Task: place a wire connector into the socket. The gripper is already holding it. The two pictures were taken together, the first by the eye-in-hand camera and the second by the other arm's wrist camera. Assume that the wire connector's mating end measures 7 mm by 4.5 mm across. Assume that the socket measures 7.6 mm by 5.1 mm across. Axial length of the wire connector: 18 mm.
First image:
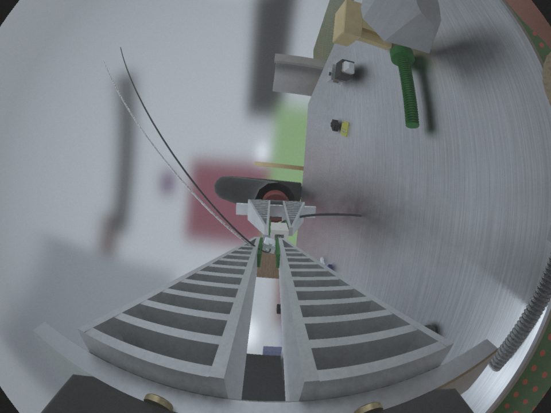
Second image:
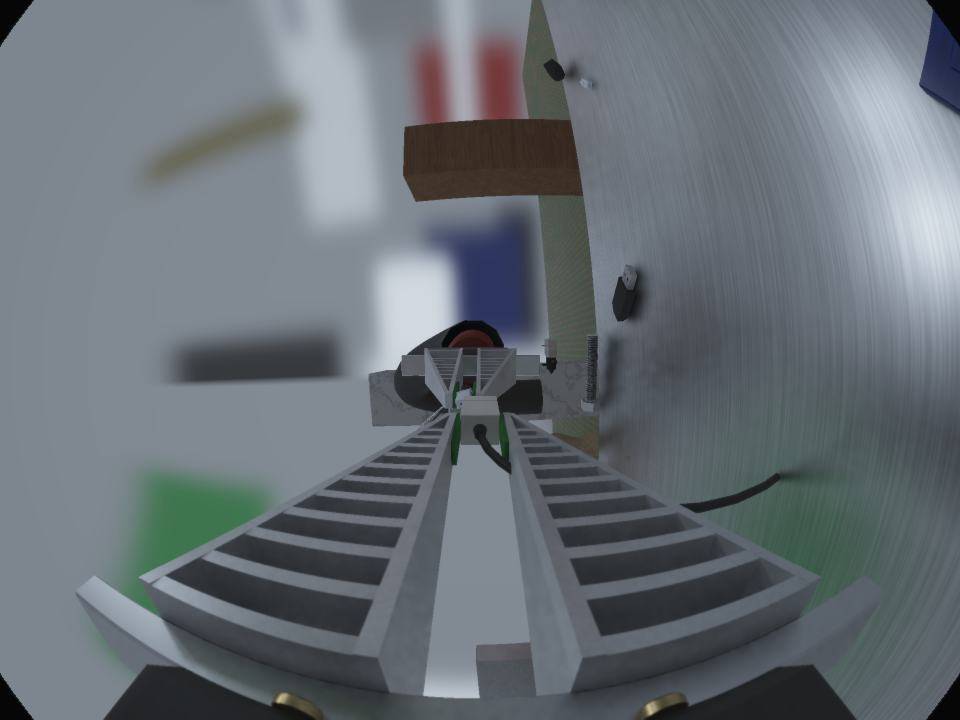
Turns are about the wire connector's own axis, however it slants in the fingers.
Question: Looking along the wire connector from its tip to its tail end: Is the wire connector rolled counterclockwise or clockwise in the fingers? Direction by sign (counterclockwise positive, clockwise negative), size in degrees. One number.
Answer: +16
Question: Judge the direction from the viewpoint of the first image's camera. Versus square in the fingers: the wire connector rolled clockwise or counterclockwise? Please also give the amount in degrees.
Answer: 16° clockwise
